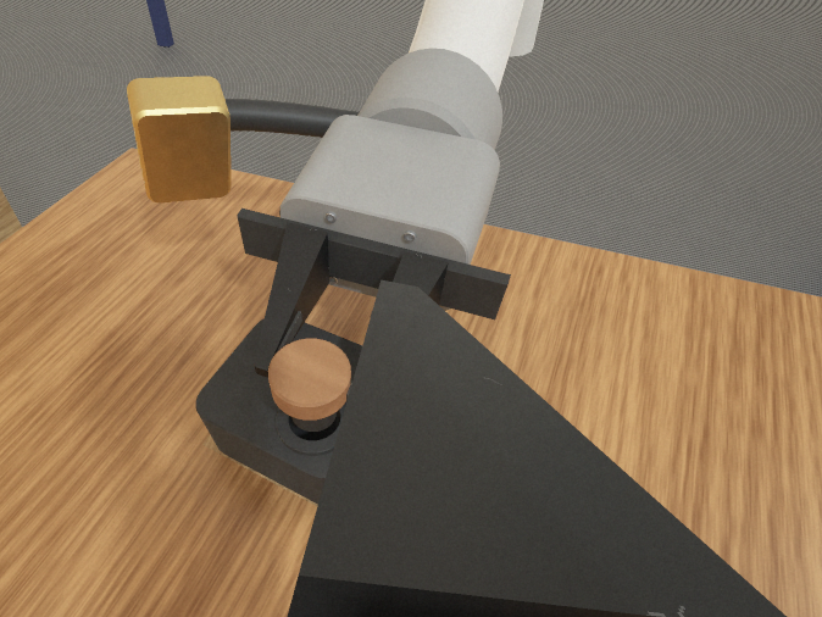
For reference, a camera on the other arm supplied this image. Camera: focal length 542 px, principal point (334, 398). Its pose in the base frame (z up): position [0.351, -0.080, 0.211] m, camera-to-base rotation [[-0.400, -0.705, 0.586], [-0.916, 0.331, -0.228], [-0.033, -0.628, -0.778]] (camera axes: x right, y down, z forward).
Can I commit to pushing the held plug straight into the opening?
No. Tilt the held plug's back end 3.4 degrees left and 3.2 degrees away from the camera, pivoting on its leading end. Move the held plug 1 mm towards the camera. Then push it straight in.

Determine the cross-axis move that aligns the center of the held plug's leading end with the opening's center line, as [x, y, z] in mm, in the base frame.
[-0.7, 0.4, -0.1]

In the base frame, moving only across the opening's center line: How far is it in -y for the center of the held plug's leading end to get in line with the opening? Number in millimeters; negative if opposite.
0

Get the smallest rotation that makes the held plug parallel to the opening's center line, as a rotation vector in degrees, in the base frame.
[-3, 4, -1]

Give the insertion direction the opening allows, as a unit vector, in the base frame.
[0.07, -0.09, -0.99]

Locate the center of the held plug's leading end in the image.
(313, 411)

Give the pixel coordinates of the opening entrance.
(314, 417)

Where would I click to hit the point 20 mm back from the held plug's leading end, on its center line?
(310, 385)

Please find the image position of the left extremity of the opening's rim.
(288, 423)

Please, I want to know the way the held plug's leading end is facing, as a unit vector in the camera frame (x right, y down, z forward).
[0.02, 0.51, 0.86]

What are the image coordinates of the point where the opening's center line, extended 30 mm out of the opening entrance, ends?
(304, 376)

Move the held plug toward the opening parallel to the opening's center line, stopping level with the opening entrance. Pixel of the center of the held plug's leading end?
(314, 415)
